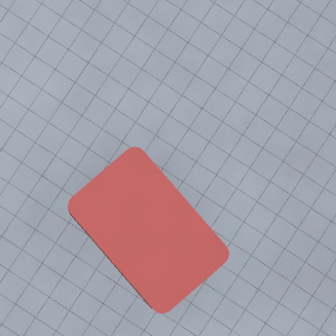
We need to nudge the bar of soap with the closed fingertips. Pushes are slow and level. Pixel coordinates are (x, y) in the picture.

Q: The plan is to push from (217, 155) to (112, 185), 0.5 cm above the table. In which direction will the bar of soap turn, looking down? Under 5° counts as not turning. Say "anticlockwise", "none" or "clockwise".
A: anticlockwise
